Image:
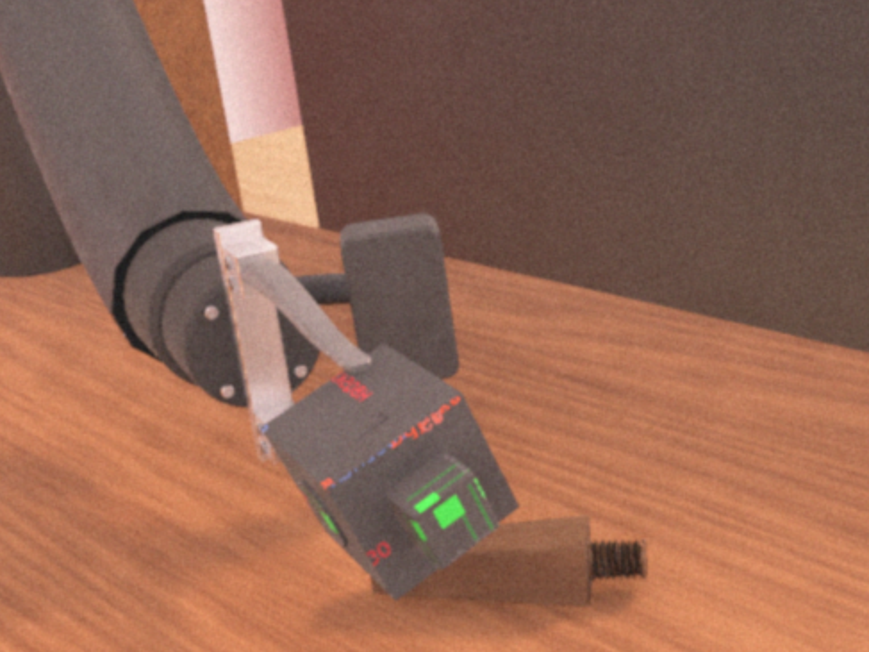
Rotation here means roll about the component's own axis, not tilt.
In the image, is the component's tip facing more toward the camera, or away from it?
toward

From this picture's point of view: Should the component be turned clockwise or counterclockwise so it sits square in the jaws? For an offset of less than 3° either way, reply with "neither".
clockwise
